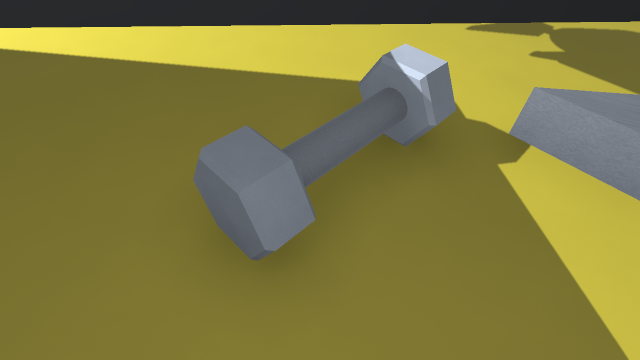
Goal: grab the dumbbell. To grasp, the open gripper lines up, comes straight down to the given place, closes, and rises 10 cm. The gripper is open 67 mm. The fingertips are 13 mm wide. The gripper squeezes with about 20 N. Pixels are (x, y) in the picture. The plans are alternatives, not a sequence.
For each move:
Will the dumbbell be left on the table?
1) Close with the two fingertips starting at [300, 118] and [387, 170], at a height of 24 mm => No.
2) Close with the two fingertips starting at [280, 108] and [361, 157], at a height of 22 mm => No.
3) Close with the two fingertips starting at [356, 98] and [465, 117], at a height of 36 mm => Yes.
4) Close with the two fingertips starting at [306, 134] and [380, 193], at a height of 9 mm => No.
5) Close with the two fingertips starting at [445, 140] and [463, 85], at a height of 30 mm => Yes.
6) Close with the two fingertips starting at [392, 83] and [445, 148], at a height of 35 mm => Yes.
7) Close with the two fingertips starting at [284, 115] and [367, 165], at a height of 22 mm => No.
